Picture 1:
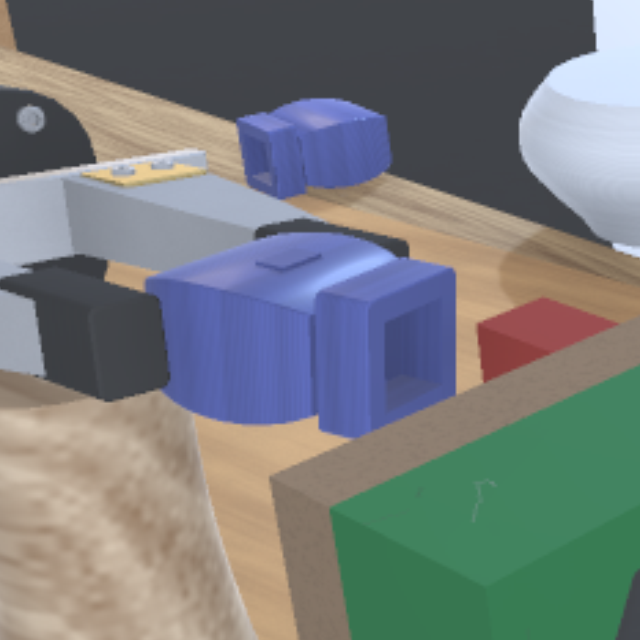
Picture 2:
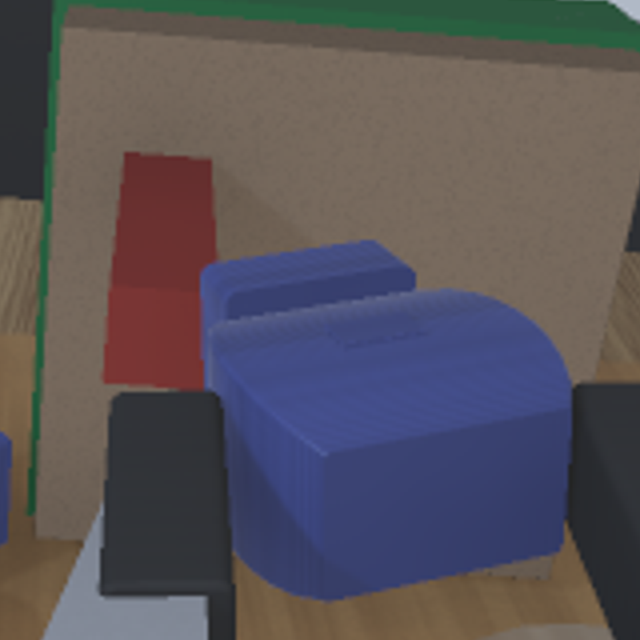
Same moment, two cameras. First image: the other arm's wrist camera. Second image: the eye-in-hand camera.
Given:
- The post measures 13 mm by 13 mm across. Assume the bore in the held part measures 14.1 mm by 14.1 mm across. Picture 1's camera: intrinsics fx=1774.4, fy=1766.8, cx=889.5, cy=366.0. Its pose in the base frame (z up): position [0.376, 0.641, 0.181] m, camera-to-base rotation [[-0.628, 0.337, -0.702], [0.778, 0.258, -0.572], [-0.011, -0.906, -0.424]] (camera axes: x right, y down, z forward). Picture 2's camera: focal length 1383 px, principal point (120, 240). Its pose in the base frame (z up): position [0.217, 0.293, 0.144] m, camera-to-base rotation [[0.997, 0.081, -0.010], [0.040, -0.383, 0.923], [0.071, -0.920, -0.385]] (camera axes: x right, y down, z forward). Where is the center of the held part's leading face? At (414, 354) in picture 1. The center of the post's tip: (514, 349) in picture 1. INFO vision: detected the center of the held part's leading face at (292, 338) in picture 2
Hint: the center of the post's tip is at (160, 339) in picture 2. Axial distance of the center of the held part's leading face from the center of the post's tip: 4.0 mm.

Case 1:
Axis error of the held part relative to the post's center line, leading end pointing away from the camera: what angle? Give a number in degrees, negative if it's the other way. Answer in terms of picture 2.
1
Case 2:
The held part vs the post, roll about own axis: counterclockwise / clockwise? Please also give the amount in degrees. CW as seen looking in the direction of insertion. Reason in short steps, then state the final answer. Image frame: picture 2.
Across its leading end, its midline runs from (201, 353) to (379, 323)
Matched to the post, that would run from (202, 342) to (378, 333)
So it's rolled about 7° counterclockwise
Final answer: 7° counterclockwise
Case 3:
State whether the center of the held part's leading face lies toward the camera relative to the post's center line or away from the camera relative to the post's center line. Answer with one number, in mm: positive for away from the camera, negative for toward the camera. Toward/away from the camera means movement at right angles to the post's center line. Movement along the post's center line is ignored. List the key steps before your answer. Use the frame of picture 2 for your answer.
Picture 2: leading end at (292, 338), post at (160, 339)
Picture 1: leading end at (414, 354), post at (514, 349)
Let g be the gap along the axis, d the offset away from picture 2's camera, and s the offset to the right in picture 2
s ≈ 15.5 mm
In picture 2 it looks -0.6 mm out along the axis: 0.45 g + 0.89 d - 0.09 s = -0.6
In picture 1 it looks 13.1 mm out along the axis: 0.69 g - 0.32 d + 0.65 s = 13.1
Solving: g = 3.9 mm, d = -1.1 mm
Final answer: -1.1
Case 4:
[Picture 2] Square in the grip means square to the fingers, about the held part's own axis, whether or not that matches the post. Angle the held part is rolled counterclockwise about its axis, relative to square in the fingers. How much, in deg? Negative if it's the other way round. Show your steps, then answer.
Across its leading end, its midline runs from (201, 353) to (379, 323)
Square in the fingers, that would run from (201, 352) to (379, 324)
So it's rolled about 1° counterclockwise
Final answer: 1
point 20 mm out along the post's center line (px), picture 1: (431, 317)
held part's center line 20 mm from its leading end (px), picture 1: (302, 328)
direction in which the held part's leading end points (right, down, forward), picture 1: [0.93, 0.20, -0.31]
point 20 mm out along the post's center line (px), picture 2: (157, 423)
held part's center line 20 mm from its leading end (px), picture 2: (364, 416)
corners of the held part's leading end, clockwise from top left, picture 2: (199, 264), (381, 236), (377, 406), (204, 438)
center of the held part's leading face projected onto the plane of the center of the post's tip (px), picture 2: (289, 323)
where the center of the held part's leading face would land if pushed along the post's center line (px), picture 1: (431, 361)
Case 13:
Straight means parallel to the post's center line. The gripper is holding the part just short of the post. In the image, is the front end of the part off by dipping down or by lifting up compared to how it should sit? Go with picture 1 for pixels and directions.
up
